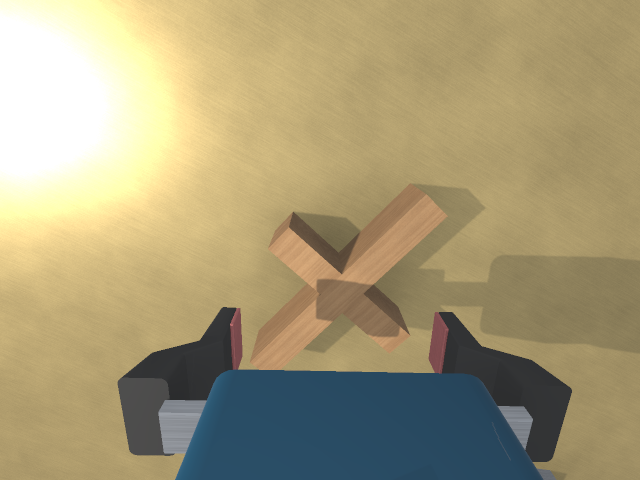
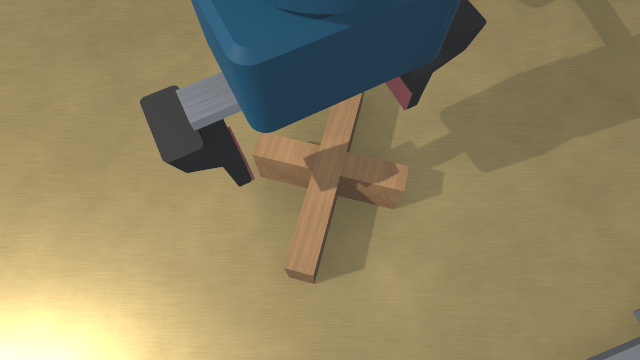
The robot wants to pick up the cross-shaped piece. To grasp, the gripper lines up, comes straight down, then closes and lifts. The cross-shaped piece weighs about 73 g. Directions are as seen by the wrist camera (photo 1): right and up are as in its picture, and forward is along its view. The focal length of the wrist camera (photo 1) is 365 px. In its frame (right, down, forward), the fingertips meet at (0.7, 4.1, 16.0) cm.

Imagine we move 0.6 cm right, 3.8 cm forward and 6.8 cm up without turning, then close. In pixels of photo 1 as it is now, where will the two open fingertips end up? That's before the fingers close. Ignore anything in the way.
(268, 189) and (421, 192)

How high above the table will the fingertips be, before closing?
2.0 cm

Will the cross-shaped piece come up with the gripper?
No

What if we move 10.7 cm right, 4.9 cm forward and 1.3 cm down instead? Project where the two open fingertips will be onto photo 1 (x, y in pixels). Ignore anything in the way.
(448, 333) and (593, 336)

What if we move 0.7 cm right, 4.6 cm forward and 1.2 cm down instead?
(272, 332) and (419, 335)

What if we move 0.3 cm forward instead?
(243, 330) and (429, 334)

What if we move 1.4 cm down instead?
(241, 364) and (431, 368)

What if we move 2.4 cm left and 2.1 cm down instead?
(185, 378) and (375, 382)

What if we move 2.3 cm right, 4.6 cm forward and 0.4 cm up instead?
(299, 303) and (446, 306)

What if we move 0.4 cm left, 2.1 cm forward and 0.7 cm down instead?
(243, 335) and (411, 339)

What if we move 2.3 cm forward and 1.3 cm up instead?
(251, 294) and (417, 297)
